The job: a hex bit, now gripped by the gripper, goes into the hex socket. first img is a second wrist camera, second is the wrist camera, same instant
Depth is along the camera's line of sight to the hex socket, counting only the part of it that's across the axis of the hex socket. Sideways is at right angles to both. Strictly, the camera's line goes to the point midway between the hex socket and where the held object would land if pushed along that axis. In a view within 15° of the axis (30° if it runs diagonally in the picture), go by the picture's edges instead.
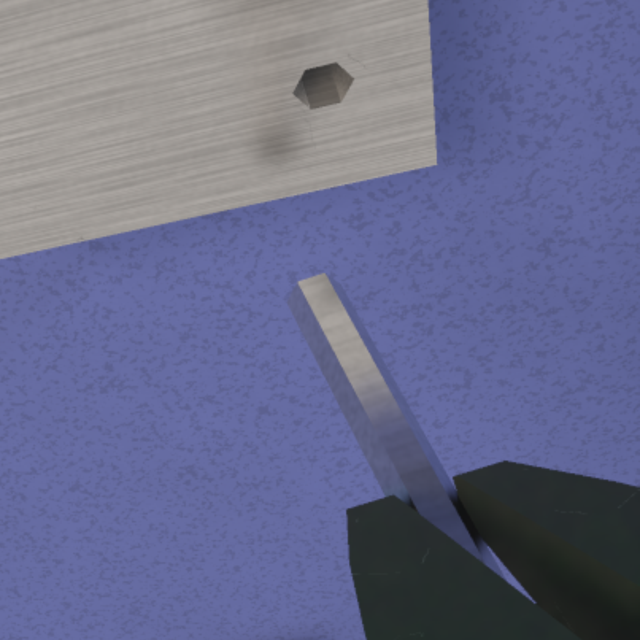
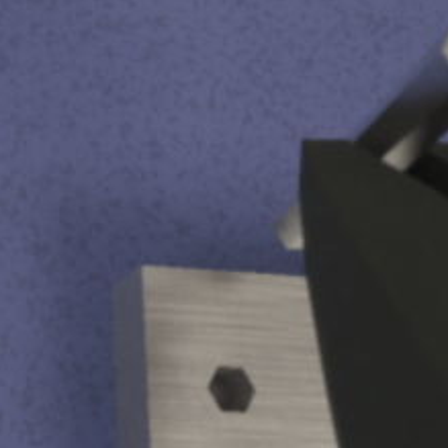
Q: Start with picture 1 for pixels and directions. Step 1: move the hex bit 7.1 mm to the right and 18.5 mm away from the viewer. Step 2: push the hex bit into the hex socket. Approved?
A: Not yet. That move goes the wrong way. Tilt the hex bit's tail end 10° to the left, pivoting on its tip. Shift the hex bit 7.1 mm to the right and 18.5 mm toward the viewer. Then push it straight in.
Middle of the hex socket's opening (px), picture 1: [323, 86]
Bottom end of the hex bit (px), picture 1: [312, 291]
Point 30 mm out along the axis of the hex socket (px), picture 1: [382, 279]
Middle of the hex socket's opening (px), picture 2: [231, 389]
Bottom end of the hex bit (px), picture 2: [296, 228]
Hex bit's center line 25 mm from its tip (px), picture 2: [351, 174]
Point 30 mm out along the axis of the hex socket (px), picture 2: [332, 358]
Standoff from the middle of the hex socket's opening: 12.6 mm
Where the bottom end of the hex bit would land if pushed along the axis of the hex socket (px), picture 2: [258, 249]
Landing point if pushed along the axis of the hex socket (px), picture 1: [293, 216]
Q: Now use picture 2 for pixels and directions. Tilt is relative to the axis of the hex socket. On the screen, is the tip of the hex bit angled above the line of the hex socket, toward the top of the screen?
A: No
